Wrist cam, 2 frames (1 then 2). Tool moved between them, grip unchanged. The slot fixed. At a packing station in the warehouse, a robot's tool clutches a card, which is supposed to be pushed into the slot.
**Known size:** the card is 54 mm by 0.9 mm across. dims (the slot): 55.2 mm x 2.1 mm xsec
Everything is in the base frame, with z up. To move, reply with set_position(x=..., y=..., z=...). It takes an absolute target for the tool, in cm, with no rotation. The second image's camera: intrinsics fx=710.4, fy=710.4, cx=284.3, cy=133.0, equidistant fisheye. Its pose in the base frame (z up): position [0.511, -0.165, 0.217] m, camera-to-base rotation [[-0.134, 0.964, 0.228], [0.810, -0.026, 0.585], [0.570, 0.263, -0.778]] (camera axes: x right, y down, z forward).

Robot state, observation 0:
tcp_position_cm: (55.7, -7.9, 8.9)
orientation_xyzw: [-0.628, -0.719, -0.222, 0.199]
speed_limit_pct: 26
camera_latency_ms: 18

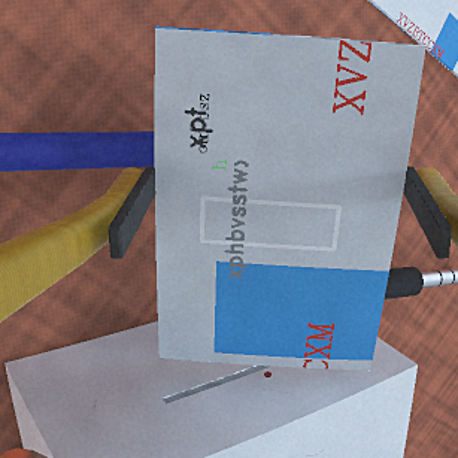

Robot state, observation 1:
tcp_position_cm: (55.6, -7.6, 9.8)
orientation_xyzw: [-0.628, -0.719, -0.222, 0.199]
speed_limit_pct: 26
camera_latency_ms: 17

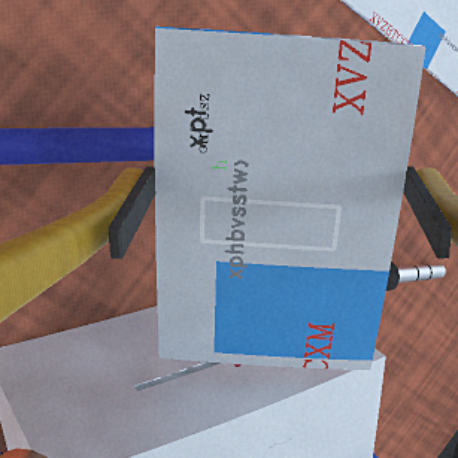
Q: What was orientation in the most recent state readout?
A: [-0.628, -0.719, -0.222, 0.199]
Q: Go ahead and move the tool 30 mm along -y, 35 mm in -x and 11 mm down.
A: set_position(x=52.1, y=-10.6, z=8.7)
